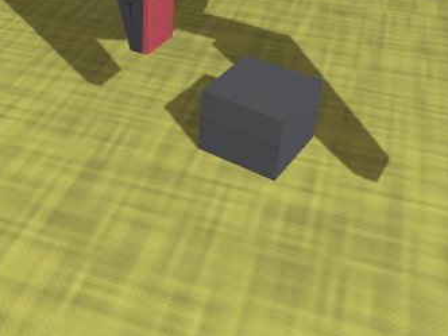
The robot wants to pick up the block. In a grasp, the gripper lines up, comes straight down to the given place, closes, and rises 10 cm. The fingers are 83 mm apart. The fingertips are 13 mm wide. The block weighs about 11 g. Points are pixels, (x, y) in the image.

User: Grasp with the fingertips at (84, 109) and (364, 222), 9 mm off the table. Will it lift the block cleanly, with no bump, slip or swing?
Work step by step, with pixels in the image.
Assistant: Way in: clear.
Between the pads: nothing. They close 6 mm to the side of it.
Answer: No
